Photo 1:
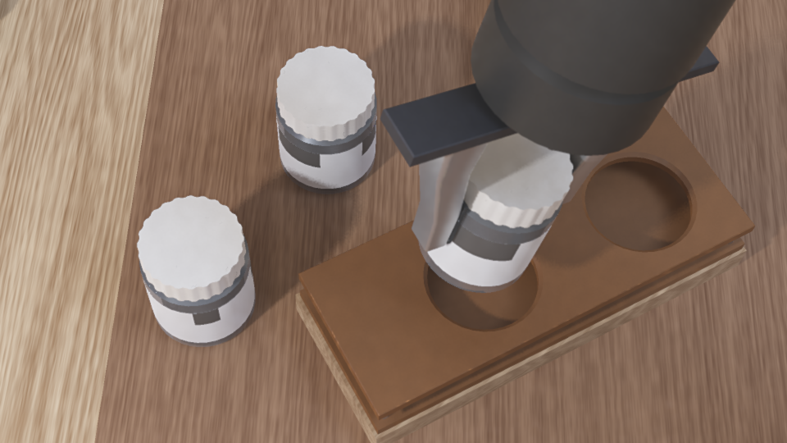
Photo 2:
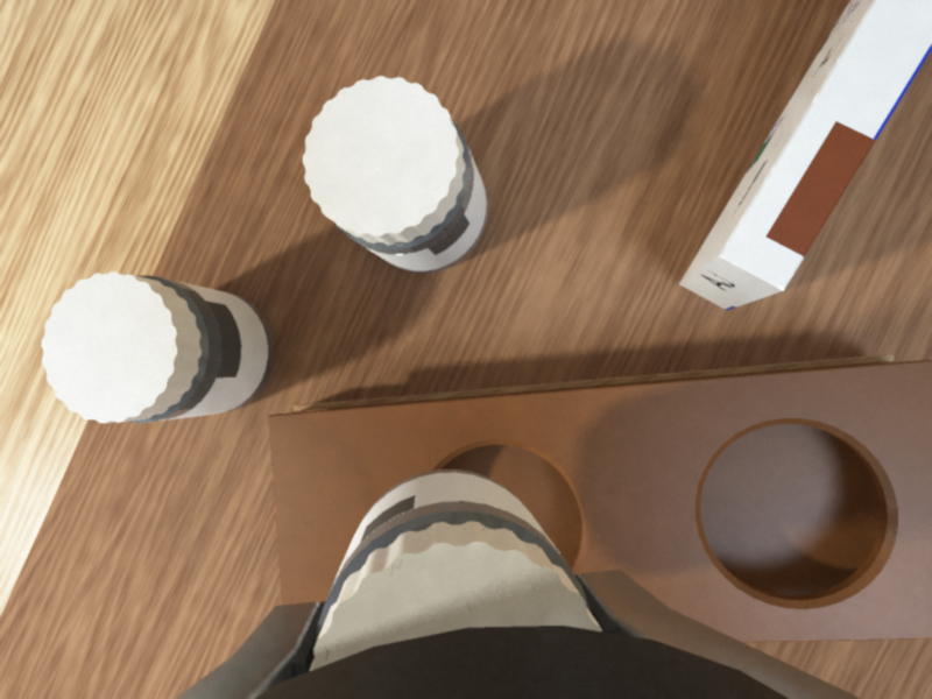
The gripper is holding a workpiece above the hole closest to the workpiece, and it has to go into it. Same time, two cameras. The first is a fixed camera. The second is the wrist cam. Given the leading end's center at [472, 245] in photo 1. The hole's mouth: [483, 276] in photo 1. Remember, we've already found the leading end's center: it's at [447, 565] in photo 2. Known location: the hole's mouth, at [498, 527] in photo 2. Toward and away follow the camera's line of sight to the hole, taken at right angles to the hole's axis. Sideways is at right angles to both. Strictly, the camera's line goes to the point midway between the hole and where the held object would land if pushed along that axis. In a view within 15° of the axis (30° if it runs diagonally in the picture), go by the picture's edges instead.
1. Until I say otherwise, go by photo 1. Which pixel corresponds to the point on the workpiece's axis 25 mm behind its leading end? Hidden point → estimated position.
[489, 212]

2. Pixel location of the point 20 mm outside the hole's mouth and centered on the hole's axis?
[487, 255]

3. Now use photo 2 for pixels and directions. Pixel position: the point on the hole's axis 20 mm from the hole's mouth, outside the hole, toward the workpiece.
[491, 547]

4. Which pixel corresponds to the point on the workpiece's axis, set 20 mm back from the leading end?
[451, 596]

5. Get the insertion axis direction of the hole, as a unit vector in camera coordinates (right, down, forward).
[0.15, 0.03, 0.99]

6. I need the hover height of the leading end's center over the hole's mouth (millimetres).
35.6

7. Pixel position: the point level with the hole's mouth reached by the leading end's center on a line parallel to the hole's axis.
[469, 527]

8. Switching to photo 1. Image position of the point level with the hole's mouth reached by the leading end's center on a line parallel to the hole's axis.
[465, 283]

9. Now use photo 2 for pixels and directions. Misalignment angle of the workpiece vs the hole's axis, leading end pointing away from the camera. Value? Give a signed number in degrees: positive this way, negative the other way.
6

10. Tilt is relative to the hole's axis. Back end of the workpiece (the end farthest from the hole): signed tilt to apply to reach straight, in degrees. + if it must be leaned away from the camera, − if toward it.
6°

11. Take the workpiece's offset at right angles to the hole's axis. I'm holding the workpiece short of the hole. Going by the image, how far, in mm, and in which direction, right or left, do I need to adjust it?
7.9 mm, right

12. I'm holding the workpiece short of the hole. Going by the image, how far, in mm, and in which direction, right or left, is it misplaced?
7.9 mm, left

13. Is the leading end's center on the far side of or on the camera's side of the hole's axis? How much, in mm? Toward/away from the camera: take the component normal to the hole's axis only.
4.0 mm to the far side

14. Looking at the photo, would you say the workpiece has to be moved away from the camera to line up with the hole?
No

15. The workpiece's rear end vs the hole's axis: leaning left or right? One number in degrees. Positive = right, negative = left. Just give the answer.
11

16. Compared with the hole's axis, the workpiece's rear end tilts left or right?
right

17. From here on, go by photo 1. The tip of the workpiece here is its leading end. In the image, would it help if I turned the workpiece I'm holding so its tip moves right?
Yes

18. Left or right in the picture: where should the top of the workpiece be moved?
Left

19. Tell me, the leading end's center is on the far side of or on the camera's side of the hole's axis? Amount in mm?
5.2 mm to the camera's side

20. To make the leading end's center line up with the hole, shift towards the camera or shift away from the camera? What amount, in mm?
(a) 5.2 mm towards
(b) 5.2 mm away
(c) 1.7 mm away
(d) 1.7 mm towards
b
